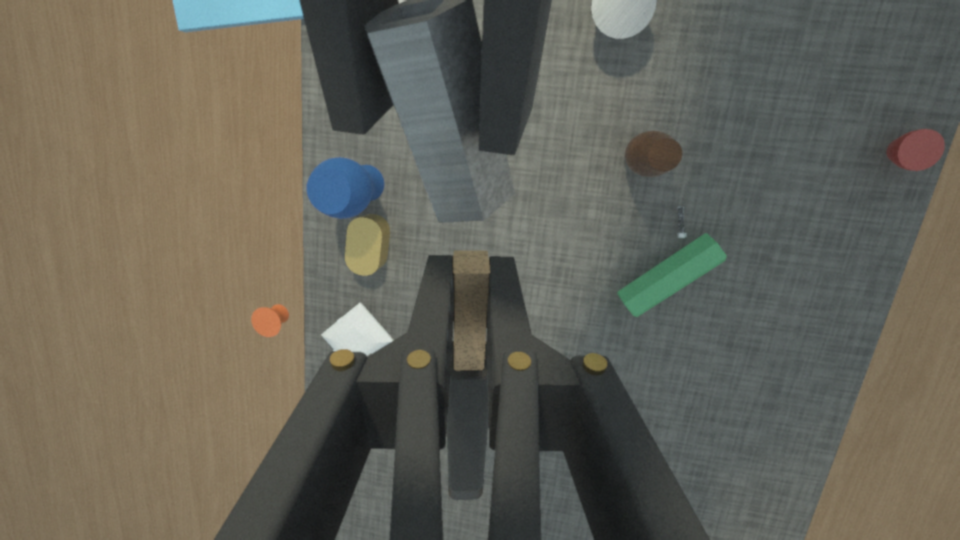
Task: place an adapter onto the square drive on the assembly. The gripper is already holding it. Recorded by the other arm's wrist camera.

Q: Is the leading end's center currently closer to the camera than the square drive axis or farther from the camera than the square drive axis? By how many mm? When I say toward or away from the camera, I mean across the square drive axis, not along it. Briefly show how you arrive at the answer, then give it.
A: Leading end at (471, 197), square drive at (471, 261)
Gap along the axis ≈ 20.9 mm
Pushed straight on, it lands at (469, 264)
Its miss has a component of 3.2 px closer to the camera
Scale that way ≈ 2.46 px/mm
Offset = 3.2 / 2.46 = 1.3 mm
Answer: 1.3 mm closer
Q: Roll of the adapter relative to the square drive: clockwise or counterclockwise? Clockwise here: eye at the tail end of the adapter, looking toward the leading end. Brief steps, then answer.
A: Across its leading end, its midline runs from (432, 200) to (512, 195)
Matched to the square drive, that would run from (430, 207) to (512, 188)
So it's rolled about 16° clockwise
Answer: Clockwise
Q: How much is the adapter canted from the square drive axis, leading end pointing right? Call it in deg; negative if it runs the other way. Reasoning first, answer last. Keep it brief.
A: Leading end at (471, 197)
30 mm back along its center line: (432, 69)
If it were straight, that would be at (474, 64)
The difference has a component of 41.4 px left
At about 5.24 px/mm, that's 41.4 / 5.24 = 7.9 mm
Its tail end leans asin(7.9 / 30) = 15° that way, so its leading end points right
Answer: 15
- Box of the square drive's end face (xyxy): [453, 250, 490, 273]
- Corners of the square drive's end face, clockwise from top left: (453, 250), (487, 250), (490, 273), (453, 273)
